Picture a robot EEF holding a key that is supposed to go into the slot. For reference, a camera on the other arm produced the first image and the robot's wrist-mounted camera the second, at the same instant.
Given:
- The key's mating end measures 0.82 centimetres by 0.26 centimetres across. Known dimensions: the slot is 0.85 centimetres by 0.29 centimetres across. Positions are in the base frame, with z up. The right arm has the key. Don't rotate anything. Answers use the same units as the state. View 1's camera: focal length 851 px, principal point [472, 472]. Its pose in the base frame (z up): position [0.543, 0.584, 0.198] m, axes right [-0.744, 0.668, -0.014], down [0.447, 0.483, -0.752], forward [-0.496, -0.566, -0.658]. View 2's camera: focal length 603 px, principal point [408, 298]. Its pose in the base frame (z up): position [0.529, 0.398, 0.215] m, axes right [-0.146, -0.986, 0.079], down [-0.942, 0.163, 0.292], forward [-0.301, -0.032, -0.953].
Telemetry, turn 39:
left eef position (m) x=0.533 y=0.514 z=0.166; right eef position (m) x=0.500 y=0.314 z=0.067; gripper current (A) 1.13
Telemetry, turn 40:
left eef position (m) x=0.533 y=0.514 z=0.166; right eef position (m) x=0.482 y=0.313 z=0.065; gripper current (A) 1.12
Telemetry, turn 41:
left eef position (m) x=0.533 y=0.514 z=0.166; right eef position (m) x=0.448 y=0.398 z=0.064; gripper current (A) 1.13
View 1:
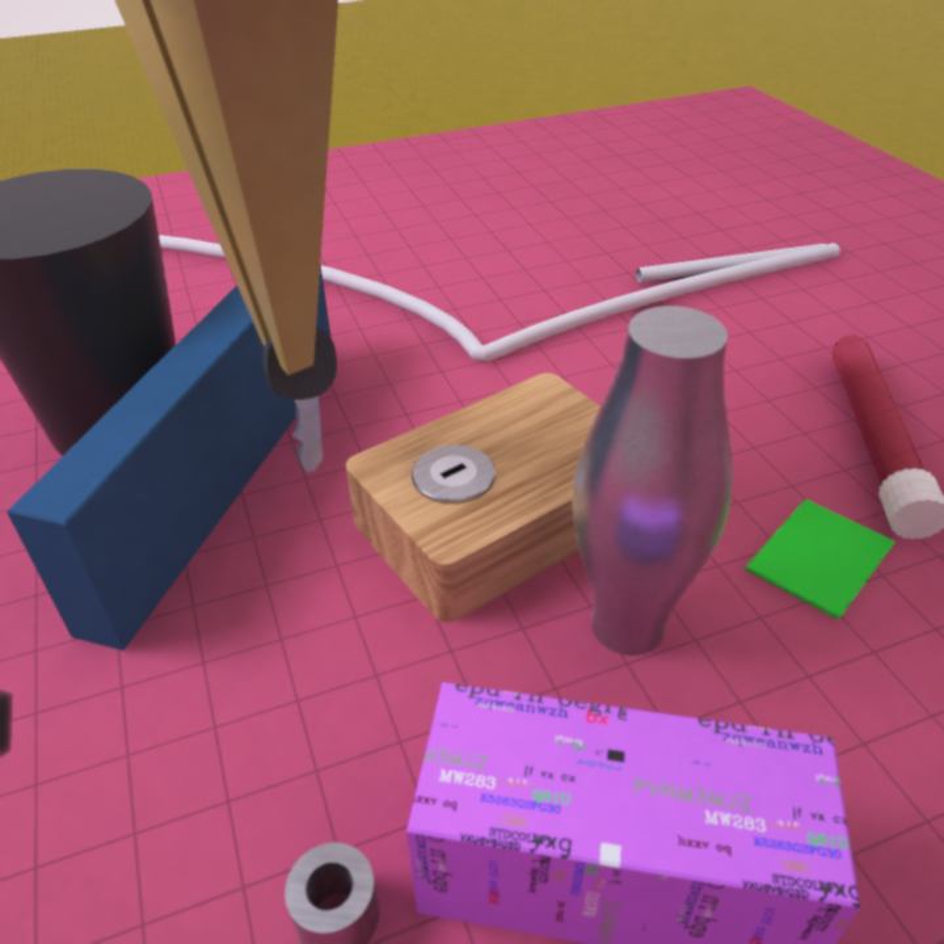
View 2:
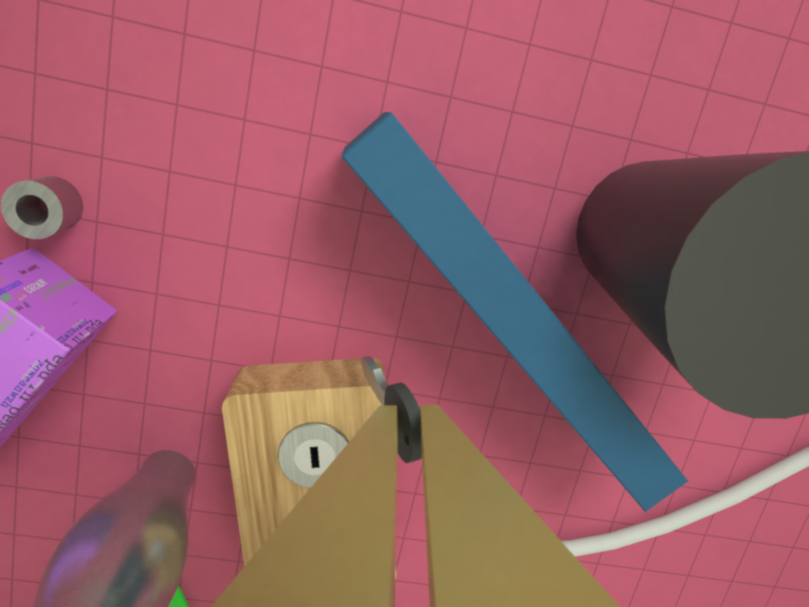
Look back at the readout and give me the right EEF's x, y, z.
x=0.448 y=0.398 z=0.064

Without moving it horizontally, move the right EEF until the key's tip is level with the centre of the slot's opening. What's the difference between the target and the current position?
x=0.000 y=0.000 z=-0.006

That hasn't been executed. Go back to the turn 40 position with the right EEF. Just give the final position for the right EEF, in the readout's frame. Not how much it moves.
x=0.482 y=0.313 z=0.065
